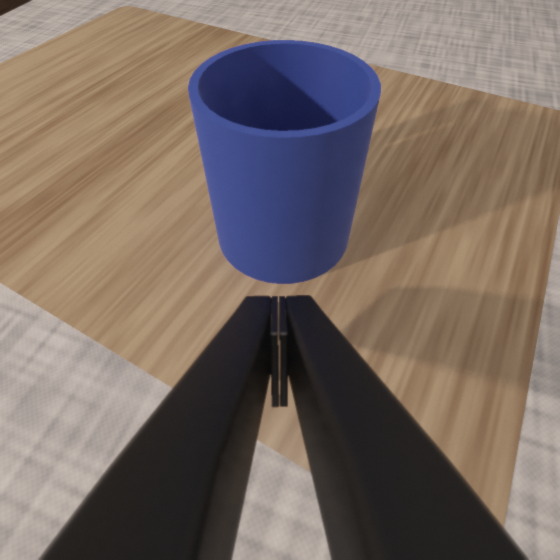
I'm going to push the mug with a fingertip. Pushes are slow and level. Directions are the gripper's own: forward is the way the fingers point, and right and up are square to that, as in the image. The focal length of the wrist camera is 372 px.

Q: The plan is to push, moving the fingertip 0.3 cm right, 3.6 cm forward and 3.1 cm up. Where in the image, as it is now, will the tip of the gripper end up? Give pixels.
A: [283, 228]

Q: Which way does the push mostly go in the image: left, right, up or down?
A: up

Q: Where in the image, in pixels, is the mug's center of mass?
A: [286, 171]

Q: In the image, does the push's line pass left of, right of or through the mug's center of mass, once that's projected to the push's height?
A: Through it

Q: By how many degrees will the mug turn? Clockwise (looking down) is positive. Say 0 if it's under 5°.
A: 0

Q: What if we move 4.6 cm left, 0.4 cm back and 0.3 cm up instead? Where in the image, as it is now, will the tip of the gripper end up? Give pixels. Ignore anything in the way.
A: [148, 322]

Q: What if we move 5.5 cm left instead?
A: [125, 326]
